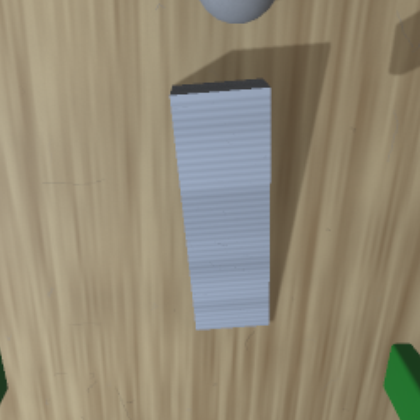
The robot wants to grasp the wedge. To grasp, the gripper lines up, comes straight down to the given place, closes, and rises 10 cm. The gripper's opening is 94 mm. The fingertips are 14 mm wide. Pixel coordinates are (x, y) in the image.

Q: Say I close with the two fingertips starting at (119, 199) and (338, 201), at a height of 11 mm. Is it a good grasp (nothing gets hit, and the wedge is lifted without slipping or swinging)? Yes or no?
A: Yes
